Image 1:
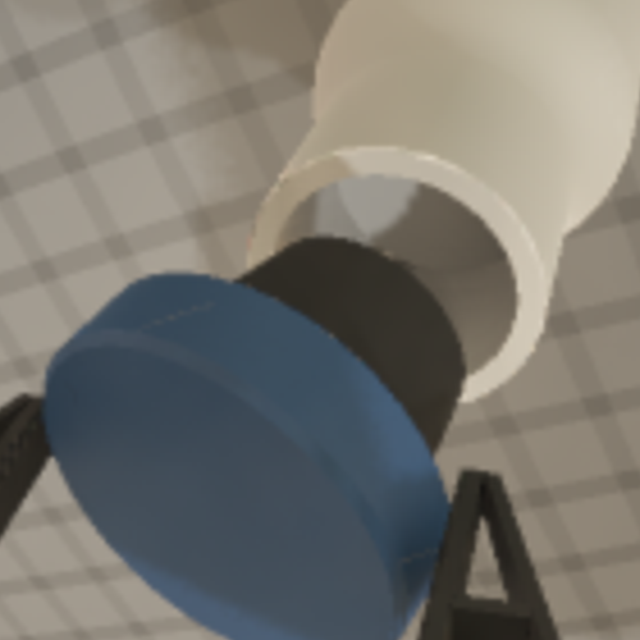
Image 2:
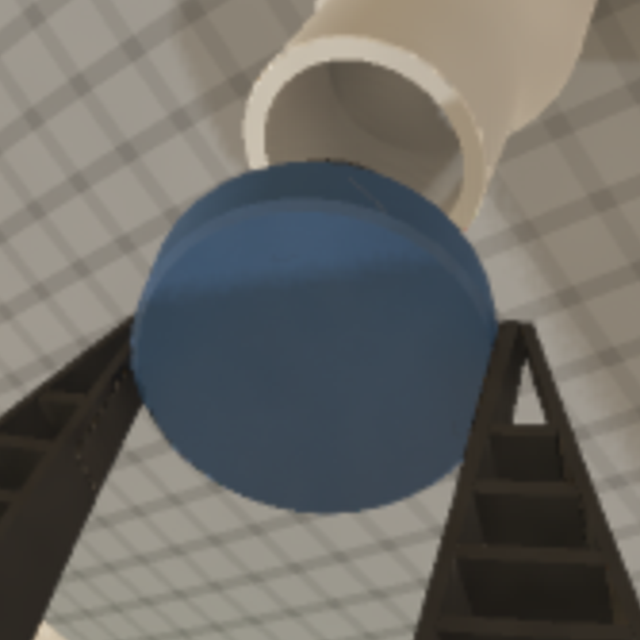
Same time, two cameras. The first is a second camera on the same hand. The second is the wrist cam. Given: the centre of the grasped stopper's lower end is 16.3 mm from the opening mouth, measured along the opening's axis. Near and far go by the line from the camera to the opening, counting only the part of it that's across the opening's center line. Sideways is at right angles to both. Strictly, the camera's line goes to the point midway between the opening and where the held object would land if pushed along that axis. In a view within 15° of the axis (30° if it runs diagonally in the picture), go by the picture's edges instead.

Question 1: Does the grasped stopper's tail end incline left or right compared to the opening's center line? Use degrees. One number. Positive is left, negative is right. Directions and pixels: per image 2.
-9.9
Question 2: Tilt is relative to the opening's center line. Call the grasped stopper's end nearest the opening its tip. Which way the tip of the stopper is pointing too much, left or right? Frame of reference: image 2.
It points too much to the left.
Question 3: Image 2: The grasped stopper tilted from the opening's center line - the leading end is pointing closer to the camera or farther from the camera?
farther
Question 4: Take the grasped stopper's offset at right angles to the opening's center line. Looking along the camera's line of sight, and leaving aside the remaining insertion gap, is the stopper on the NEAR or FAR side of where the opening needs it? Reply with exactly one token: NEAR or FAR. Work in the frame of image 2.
FAR
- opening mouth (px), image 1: [392, 288]
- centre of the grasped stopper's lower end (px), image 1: [361, 336]
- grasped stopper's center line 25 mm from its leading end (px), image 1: [234, 487]
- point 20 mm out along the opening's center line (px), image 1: [351, 387]
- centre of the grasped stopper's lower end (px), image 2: [329, 247]
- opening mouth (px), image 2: [361, 157]
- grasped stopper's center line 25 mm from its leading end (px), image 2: [317, 352]
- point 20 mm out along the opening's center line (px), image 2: [315, 235]
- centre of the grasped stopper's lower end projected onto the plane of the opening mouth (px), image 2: [364, 183]
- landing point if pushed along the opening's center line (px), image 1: [395, 258]
